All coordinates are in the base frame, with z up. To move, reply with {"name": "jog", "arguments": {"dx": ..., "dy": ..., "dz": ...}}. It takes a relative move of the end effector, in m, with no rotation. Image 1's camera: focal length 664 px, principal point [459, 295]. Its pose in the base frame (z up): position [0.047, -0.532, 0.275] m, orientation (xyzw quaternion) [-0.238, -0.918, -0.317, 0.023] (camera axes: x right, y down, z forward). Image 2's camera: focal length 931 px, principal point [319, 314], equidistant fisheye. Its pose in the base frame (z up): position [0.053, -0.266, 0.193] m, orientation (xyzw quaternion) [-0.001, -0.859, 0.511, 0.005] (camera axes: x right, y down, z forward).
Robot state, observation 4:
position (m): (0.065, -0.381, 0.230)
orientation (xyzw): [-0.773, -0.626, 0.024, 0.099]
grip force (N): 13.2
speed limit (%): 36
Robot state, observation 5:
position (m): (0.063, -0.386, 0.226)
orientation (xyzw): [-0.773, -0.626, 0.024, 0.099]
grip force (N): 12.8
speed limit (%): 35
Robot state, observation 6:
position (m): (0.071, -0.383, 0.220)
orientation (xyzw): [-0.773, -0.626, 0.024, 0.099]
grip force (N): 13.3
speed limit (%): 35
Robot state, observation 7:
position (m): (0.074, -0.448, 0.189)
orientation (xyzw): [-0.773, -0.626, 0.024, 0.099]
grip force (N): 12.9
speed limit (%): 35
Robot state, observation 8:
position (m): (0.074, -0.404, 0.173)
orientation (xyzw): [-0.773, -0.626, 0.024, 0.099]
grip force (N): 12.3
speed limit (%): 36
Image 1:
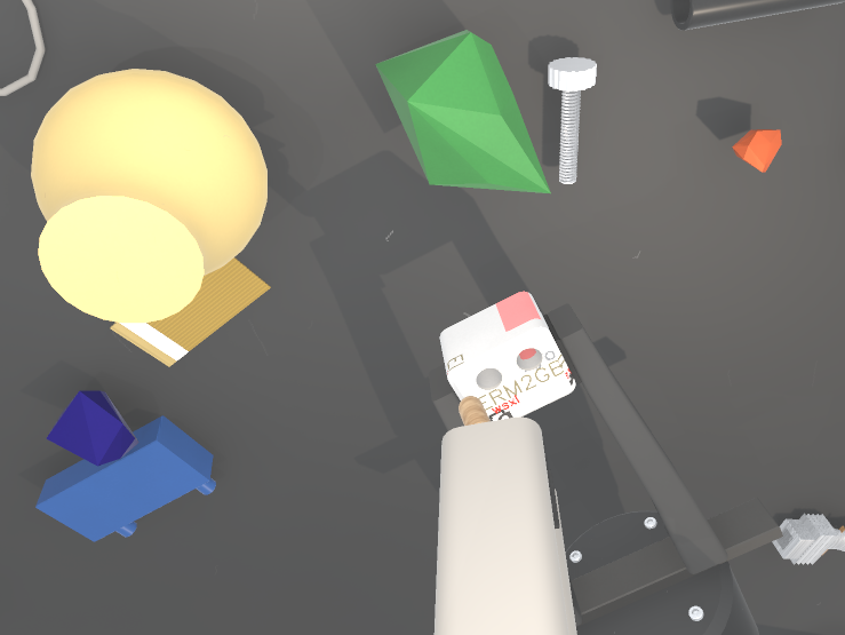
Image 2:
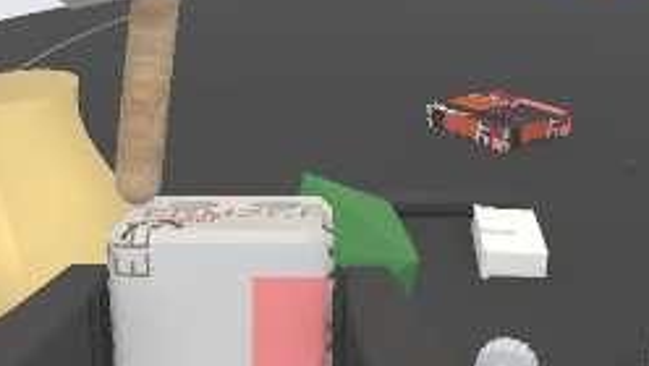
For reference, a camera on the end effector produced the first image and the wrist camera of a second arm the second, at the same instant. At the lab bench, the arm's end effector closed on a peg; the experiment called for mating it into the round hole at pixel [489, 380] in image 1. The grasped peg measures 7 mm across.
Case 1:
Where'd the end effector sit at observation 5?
(0.063, -0.386, 0.226)
